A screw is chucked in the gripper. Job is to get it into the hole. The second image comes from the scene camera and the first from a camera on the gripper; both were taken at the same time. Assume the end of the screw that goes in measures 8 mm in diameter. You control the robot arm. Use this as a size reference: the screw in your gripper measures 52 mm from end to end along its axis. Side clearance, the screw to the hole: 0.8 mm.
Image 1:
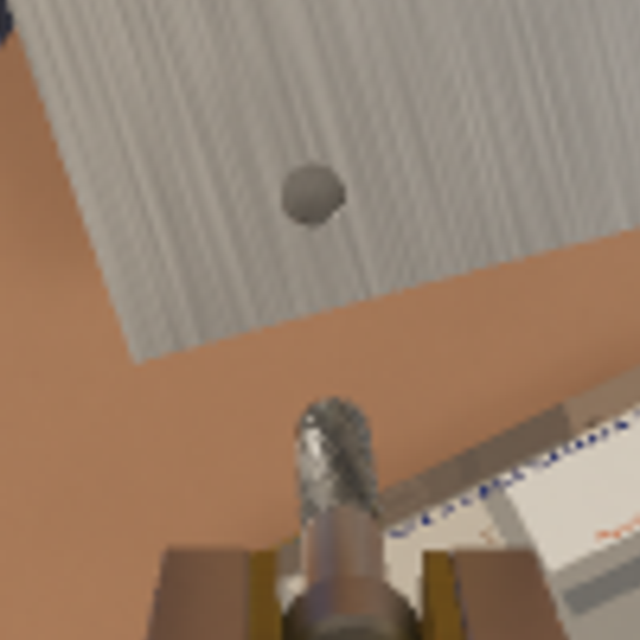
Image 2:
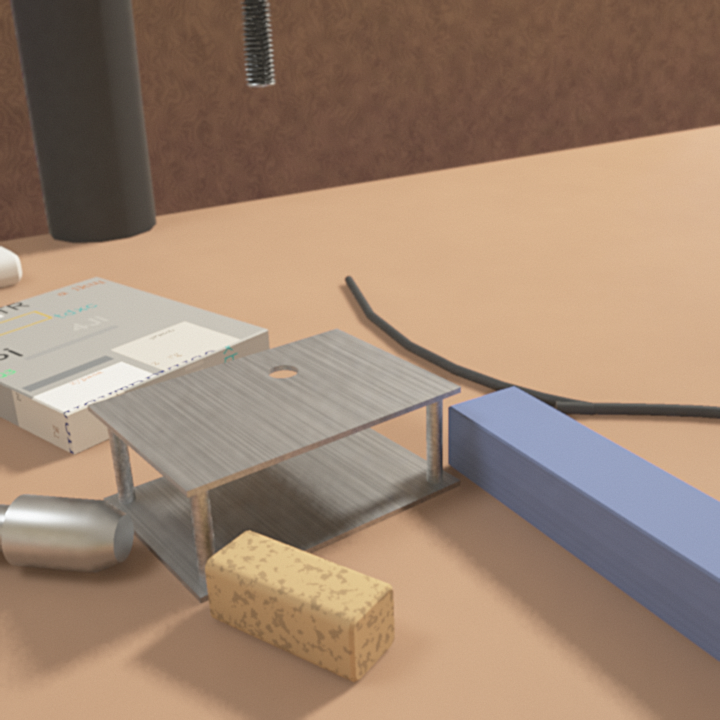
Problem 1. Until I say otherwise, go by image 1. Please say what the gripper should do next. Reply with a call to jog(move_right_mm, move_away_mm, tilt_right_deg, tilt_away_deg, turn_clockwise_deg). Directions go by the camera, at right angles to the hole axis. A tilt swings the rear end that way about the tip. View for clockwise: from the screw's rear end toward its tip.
jog(0.0, -0.2, 0, 0, 0)
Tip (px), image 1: (333, 430)
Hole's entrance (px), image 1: (312, 195)
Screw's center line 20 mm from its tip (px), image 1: (339, 512)
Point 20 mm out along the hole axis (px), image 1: (316, 238)
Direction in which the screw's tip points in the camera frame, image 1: [0.00, -0.50, 0.87]
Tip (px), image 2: (260, 84)
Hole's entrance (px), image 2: (282, 371)
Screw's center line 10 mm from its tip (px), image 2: (258, 45)
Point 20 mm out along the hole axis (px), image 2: (278, 310)
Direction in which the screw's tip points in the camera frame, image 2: [0.03, 0.92, 0.40]
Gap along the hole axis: 84.8 mm
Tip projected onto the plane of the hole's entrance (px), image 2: (282, 371)
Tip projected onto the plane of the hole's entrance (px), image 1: (312, 196)
